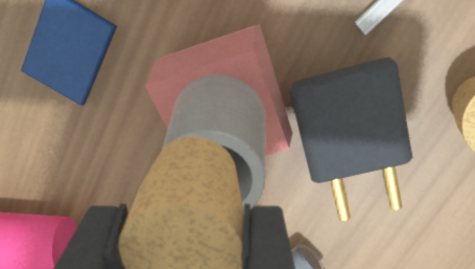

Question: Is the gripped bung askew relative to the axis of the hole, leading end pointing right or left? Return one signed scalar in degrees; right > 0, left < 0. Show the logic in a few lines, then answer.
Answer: Leading end at (196, 171)
20 mm back along its center line: (186, 227)
If it were straight, that would be at (185, 228)
The difference has a component of 0.7 px right
At about 5.07 px/mm, that's 0.7 / 5.07 = 0.1 mm
Its back end leans asin(0.1 / 20) = 0° that way
Answer: 0
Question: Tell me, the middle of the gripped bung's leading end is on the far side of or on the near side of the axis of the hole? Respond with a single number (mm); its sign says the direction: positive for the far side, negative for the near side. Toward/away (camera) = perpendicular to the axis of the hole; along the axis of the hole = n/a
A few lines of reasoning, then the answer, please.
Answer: Leading end at (196, 171), hole at (211, 179)
Gap along the axis ≈ 18.8 mm
Pushed straight in, it lands at (203, 129)
Its miss has a component of 47.6 px to the near side
Scale that way ≈ 3.23 px/mm
Offset = 47.6 / 3.23 = 14.7 mm
Answer: -14.7
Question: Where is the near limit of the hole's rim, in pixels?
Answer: (217, 144)
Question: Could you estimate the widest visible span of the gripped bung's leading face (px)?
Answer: 80
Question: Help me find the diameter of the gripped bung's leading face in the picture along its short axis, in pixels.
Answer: 66
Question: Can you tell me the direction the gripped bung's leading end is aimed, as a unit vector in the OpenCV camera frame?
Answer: [-0.01, -0.65, 0.76]
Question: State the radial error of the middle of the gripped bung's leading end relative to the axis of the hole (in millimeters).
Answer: 15.2
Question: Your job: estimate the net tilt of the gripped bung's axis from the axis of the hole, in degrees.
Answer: 1
